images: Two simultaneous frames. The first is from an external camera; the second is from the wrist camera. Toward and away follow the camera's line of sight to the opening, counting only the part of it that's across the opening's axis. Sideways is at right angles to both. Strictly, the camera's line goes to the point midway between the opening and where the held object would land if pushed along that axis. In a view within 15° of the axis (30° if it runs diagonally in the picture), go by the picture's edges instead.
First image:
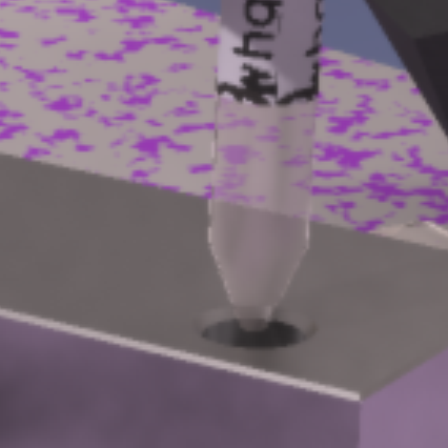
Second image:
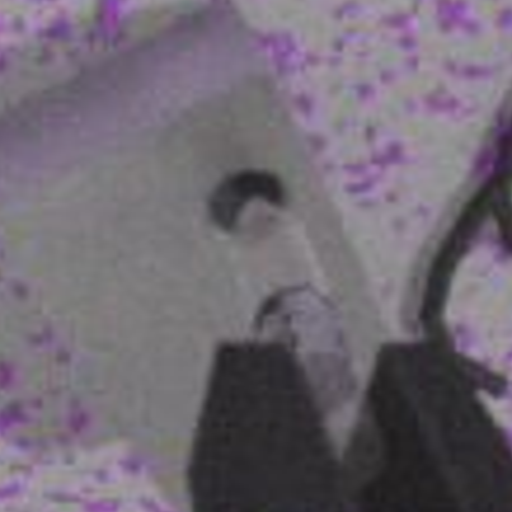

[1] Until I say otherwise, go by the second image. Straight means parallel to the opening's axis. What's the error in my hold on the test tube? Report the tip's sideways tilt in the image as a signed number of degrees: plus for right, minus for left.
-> 2°

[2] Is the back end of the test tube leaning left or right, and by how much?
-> Left, 2°

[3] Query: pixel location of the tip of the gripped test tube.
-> (254, 205)

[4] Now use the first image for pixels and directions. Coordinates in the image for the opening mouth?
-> (254, 326)

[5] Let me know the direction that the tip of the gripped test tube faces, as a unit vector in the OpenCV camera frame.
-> [-0.05, 0.94, 0.35]

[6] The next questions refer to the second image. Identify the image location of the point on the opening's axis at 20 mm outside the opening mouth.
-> (281, 285)

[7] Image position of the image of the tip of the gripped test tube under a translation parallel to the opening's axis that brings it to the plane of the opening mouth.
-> (254, 204)

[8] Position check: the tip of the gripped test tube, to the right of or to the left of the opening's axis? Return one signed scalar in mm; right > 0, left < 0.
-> 0.9

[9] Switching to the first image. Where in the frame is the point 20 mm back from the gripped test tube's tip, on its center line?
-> (263, 158)

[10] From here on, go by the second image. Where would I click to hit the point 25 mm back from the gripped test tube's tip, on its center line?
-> (289, 306)

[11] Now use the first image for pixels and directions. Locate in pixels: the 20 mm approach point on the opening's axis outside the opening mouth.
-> (260, 158)

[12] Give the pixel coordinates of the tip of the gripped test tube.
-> (253, 327)

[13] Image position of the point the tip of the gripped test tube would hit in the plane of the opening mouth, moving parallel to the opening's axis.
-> (252, 329)

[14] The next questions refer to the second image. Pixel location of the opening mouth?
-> (249, 208)
